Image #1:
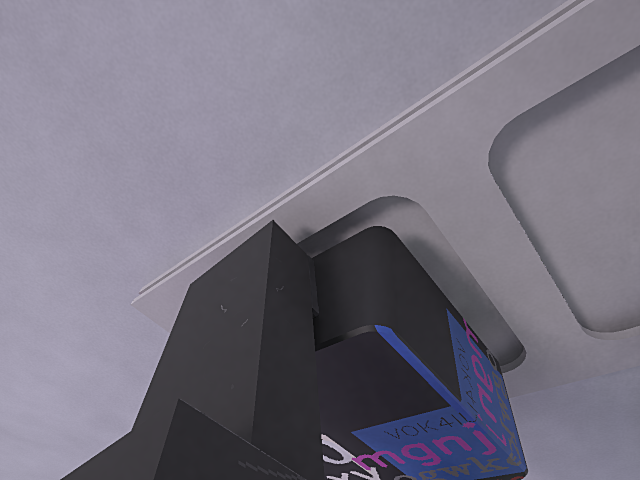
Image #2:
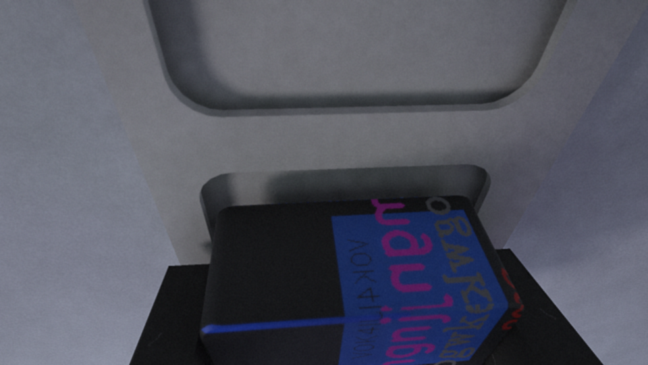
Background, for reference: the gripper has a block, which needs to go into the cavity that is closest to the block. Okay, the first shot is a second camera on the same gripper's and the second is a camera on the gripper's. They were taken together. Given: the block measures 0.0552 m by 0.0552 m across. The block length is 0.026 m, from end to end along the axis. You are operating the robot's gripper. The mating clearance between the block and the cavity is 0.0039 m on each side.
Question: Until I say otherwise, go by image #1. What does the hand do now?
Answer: It's lined up and straight, so slide it straight in.
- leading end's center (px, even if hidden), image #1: (351, 342)
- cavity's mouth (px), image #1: (362, 333)
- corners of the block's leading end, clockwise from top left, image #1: (204, 317), (382, 220), (501, 367), (333, 416)
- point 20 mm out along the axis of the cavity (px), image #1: (358, 407)
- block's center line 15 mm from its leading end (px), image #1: (347, 396)
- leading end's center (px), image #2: (340, 271)
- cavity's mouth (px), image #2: (341, 258)
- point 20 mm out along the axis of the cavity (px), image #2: (352, 335)
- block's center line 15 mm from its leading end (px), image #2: (348, 327)
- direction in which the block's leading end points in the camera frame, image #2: [-0.09, -0.69, 0.72]
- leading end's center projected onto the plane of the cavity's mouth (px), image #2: (339, 265)
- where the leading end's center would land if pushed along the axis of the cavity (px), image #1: (352, 336)
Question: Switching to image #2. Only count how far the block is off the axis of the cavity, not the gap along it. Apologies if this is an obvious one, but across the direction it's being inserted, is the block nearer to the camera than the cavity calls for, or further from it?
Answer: further
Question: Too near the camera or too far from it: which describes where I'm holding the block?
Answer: Too far from it.
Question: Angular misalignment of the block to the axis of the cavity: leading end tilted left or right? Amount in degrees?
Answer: 0°
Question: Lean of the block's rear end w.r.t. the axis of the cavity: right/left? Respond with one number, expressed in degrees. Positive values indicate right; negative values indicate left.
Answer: 0
